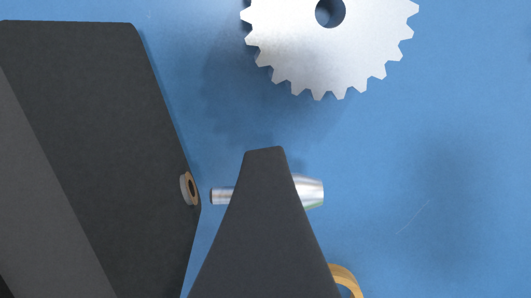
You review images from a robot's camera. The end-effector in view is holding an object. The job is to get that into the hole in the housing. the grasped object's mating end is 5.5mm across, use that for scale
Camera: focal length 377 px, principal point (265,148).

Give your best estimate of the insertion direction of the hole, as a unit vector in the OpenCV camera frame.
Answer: [-0.96, 0.27, 0.04]
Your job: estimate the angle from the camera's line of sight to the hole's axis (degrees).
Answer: 75°
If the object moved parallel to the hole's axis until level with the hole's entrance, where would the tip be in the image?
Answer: (185,202)
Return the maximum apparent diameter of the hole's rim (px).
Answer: 18 px
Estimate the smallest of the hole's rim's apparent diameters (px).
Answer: 5 px
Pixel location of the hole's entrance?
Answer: (191,188)
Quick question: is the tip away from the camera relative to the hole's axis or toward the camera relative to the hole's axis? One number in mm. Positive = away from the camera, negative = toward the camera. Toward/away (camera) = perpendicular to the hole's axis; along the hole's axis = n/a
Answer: -10.7
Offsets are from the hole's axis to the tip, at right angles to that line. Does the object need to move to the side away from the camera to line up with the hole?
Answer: Yes
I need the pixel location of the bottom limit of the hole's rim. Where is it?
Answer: (193,197)
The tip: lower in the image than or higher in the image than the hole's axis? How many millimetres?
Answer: lower, 3.9 mm
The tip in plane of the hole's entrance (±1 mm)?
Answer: no
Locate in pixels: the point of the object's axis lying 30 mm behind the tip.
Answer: (311,192)
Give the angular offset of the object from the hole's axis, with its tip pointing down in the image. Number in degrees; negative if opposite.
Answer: -14
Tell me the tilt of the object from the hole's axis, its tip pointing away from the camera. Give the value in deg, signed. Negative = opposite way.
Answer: -6
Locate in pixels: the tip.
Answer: (210,196)
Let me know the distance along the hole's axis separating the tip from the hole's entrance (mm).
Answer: 7.6 mm
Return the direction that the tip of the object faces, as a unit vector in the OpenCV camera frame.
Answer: [-1.00, 0.03, -0.04]
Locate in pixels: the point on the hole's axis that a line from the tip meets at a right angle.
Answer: (213,181)
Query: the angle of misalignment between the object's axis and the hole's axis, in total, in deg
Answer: 15°
